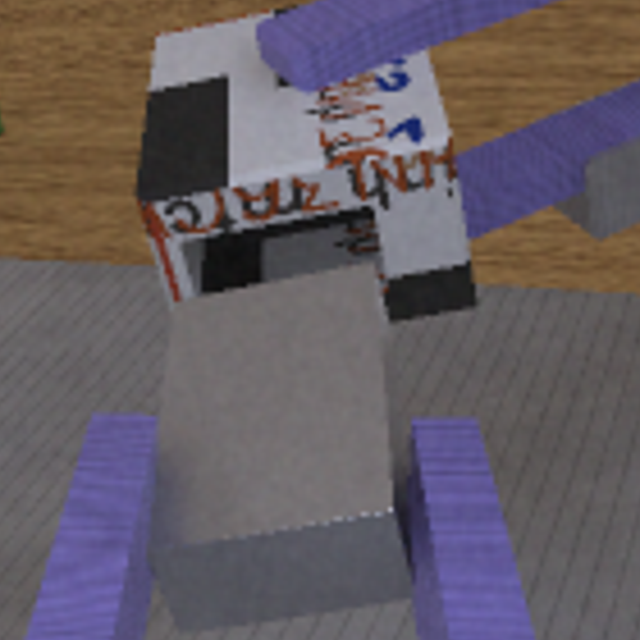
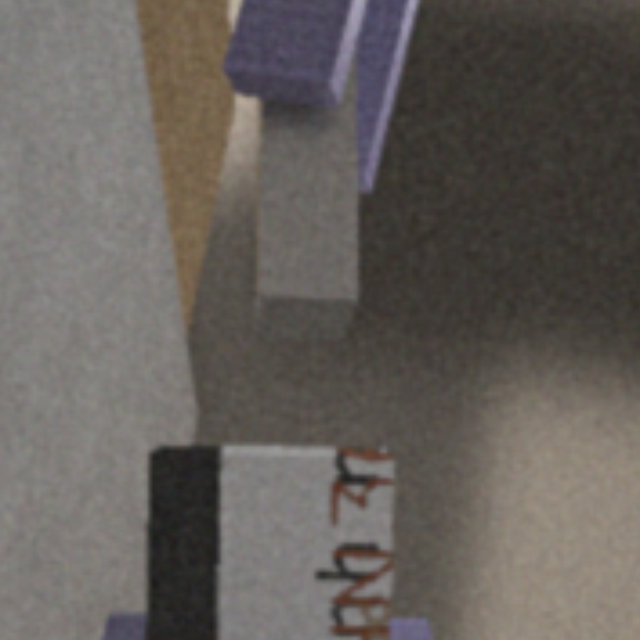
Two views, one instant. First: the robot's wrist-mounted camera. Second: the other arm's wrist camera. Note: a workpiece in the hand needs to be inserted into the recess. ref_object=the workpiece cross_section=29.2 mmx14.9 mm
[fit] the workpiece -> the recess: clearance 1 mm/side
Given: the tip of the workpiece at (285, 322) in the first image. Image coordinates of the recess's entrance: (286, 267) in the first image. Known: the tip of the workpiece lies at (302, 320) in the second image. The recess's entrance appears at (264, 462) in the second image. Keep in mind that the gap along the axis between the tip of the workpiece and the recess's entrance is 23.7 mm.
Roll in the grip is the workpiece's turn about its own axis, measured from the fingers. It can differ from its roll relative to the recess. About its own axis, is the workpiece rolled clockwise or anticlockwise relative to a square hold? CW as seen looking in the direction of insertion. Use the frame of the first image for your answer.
anticlockwise

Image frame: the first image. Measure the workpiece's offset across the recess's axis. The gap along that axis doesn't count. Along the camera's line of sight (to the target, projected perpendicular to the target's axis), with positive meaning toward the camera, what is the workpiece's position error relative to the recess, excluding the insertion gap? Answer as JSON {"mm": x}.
{"mm": 5.9}

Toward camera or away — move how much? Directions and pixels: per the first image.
5.9 mm away from the camera.

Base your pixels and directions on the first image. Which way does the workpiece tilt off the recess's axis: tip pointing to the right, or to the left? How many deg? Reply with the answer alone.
2 degrees right
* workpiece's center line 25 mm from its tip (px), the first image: (284, 436)
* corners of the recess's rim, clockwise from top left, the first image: (178, 241), (372, 204), (390, 292), (204, 326)
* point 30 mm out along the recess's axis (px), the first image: (291, 381)
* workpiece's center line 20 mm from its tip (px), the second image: (303, 206)
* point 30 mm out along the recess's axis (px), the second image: (267, 283)
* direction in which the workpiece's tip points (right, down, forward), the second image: [-0.02, 1.00, -0.02]
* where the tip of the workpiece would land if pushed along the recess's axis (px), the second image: (300, 462)
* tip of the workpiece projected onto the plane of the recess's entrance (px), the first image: (281, 236)
